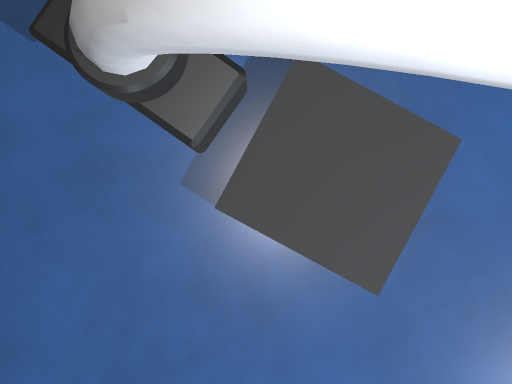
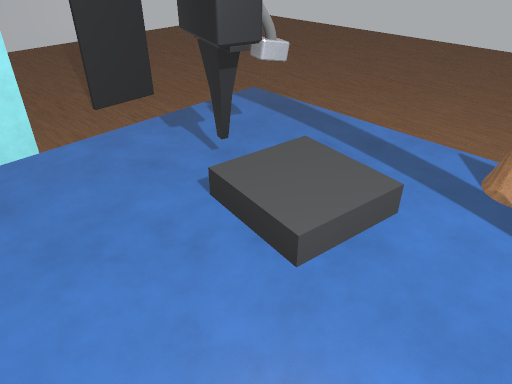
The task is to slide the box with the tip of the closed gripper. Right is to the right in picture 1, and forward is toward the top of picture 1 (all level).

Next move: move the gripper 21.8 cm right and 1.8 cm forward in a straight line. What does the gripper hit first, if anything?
The box
